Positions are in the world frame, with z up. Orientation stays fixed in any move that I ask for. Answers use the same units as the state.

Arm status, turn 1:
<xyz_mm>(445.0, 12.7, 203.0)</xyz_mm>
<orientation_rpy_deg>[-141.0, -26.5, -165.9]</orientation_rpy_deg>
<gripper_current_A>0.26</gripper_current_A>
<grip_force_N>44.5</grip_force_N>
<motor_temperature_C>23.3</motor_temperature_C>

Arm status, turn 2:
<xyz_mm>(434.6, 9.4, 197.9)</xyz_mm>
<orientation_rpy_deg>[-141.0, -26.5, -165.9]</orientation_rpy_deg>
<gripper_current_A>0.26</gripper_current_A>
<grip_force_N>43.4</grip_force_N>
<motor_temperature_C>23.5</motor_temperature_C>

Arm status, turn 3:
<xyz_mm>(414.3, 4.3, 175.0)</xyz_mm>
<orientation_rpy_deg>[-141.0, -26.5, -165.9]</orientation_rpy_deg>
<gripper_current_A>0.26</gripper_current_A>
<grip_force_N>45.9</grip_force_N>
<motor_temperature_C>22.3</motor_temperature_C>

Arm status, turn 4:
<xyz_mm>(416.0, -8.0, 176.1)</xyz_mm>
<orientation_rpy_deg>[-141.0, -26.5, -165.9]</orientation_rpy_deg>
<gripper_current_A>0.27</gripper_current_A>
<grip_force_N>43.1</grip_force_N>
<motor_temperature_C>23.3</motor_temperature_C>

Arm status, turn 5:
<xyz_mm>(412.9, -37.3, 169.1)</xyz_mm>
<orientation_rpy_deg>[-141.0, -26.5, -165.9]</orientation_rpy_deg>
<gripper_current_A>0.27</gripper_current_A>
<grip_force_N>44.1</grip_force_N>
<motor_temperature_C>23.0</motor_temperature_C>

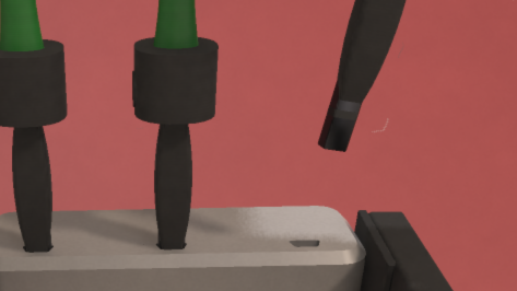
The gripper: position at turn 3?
(414.3, 4.3, 175.0)
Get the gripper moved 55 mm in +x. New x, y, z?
(467.9, -37.3, 169.1)
